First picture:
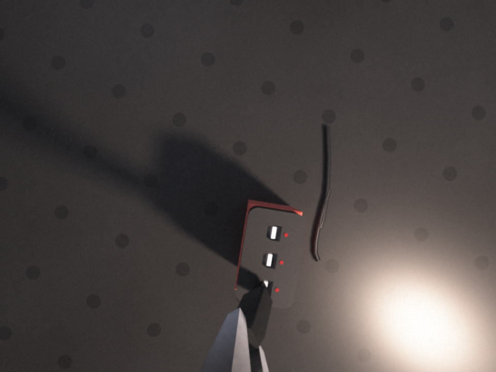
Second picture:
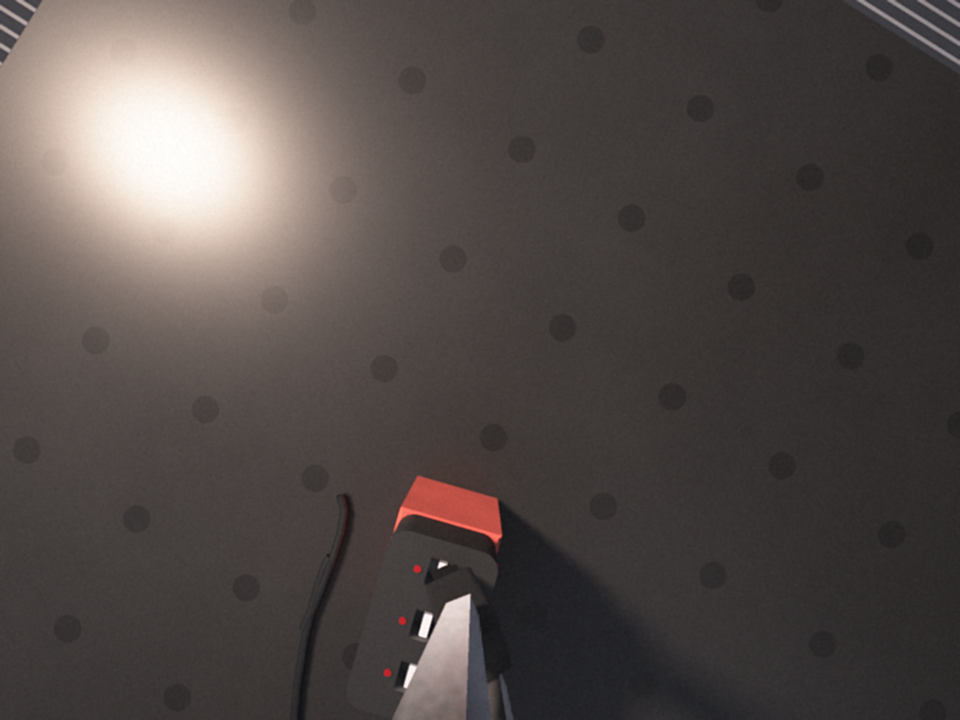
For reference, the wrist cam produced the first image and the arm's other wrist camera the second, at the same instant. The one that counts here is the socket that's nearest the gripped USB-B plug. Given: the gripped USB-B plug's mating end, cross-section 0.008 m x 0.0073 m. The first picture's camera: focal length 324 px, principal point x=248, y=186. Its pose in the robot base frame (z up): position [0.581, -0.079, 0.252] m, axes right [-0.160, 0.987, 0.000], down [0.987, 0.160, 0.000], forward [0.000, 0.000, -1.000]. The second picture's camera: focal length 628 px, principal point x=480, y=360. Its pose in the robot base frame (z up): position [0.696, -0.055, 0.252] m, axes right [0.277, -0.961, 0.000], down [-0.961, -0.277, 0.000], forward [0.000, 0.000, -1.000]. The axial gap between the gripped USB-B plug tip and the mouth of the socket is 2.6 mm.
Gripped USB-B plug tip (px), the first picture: x=260, y=289
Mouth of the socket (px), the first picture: x=265, y=287
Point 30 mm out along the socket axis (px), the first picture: x=268, y=308
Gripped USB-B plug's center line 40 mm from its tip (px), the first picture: x=248, y=326
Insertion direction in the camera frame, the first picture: [0.00, 0.00, 1.00]
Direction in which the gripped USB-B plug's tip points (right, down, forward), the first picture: [0.17, -0.07, 0.98]
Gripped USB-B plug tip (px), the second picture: x=448, y=579
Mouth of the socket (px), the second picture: x=440, y=575
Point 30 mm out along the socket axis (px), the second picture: x=432, y=619
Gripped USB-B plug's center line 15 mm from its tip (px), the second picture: x=455, y=596
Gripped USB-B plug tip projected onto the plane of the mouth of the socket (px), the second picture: x=448, y=575
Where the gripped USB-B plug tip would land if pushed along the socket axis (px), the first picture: x=260, y=288
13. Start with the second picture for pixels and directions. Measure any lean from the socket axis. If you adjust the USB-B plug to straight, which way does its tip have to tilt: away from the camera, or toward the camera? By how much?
Toward the camera, 4 degrees
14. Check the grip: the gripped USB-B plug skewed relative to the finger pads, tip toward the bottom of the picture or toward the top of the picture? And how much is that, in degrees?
Up, 1°
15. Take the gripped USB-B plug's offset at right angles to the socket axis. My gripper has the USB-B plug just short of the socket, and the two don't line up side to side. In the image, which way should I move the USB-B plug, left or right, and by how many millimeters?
Left, 2.4 mm
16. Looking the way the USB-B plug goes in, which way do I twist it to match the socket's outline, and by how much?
Clockwise, 37°
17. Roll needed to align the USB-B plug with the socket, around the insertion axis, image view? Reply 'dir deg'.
cw 37
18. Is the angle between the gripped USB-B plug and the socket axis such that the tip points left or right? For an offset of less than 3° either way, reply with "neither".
Left
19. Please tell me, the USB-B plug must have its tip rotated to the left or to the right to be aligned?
To the right.
